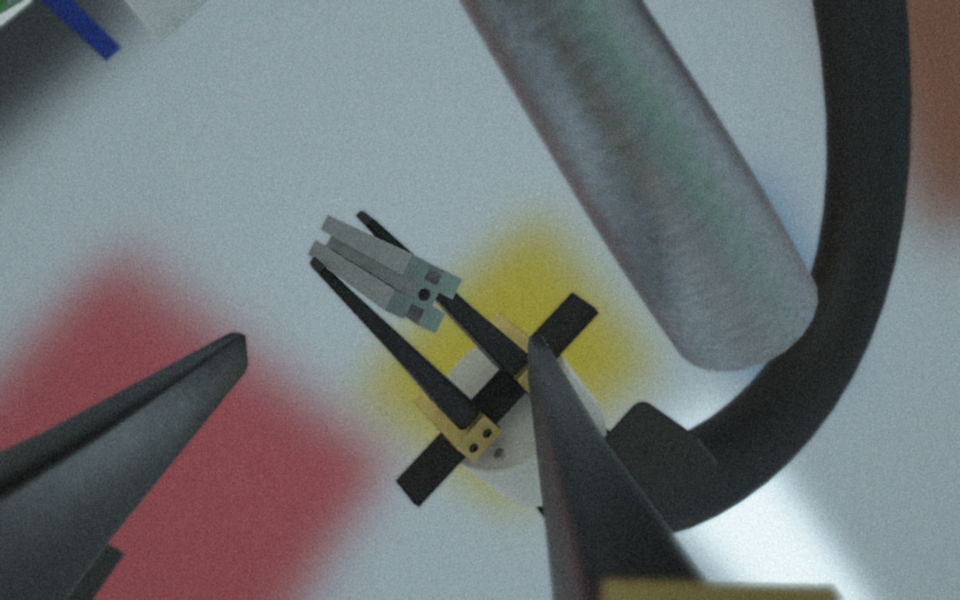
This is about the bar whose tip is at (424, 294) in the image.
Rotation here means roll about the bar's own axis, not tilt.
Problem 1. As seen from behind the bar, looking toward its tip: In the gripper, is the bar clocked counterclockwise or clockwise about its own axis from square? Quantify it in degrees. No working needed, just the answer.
clockwise, 18°

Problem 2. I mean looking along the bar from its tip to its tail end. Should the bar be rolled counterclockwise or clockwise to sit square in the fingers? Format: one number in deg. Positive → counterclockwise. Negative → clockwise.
-18

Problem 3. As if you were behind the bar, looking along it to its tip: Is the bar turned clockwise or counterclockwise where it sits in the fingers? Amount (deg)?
clockwise, 18°
